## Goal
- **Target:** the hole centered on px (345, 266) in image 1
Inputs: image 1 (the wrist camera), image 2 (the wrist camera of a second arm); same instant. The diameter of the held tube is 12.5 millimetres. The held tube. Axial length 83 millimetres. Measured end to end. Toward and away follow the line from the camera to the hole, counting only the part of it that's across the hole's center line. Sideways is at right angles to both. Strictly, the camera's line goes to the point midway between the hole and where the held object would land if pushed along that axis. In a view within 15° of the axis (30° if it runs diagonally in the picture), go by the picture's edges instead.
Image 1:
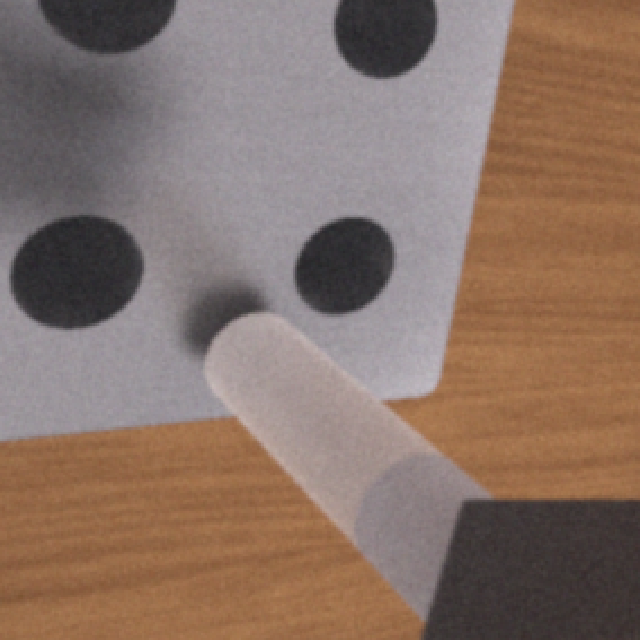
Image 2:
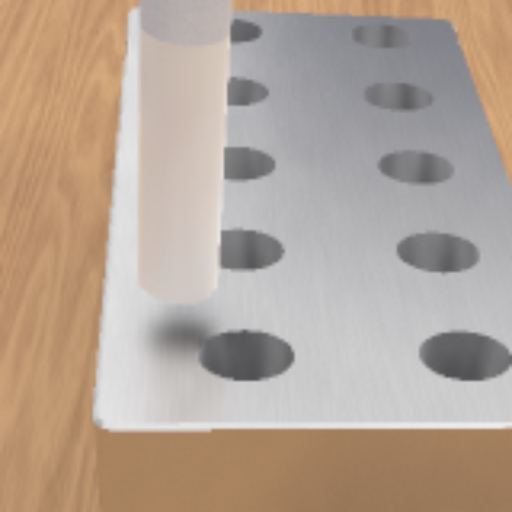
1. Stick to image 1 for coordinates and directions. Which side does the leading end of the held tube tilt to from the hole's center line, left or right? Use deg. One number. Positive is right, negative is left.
-4
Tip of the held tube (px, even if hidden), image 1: [249, 355]
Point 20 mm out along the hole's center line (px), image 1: [410, 327]
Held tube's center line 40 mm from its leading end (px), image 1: [402, 502]
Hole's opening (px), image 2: [246, 355]
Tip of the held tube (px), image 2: [177, 285]
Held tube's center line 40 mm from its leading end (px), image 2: [184, 37]
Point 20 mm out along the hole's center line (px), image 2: [245, 236]
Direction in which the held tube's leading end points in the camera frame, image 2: [-0.15, 0.74, 0.66]
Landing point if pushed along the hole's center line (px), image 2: [178, 309]
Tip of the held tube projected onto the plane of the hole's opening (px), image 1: [238, 340]
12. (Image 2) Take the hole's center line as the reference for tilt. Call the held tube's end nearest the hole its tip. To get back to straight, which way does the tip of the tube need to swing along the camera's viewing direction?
Toward the camera
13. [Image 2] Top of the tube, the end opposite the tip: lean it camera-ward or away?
Away
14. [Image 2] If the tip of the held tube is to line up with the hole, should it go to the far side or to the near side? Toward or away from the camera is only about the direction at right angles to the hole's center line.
Near side
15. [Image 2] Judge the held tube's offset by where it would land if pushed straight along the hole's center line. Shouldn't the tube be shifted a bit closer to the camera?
Yes
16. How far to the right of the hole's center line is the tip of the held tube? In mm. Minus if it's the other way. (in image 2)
-10.2
